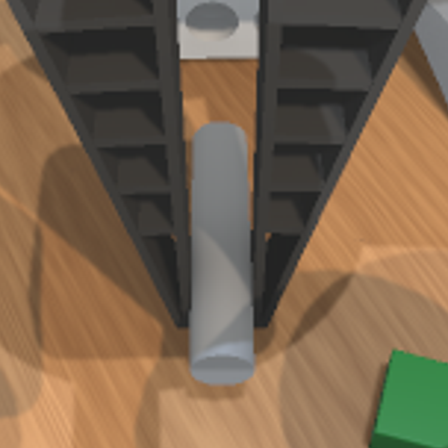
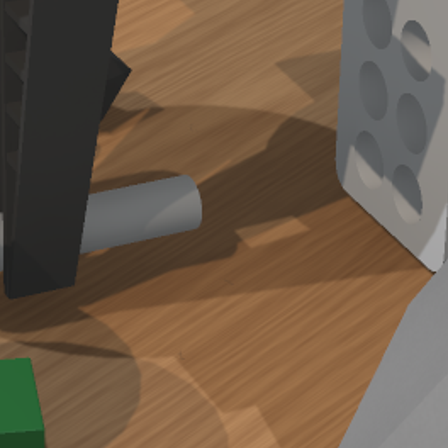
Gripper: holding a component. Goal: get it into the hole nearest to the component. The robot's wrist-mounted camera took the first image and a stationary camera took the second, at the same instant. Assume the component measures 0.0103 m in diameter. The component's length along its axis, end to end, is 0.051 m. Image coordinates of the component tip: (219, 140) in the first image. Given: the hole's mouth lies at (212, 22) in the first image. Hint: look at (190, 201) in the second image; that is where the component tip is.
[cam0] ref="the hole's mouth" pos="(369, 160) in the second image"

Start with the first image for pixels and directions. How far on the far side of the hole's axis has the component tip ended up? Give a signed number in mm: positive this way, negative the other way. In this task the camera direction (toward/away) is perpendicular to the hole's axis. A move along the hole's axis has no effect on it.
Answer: 0
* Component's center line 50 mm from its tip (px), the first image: (222, 364)
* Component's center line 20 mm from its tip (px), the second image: (90, 222)
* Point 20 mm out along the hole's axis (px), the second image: (276, 180)
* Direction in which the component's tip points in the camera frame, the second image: [0.86, -0.14, 0.49]
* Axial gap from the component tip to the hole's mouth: 39 mm
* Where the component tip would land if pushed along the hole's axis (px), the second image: (372, 163)
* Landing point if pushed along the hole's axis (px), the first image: (218, 21)
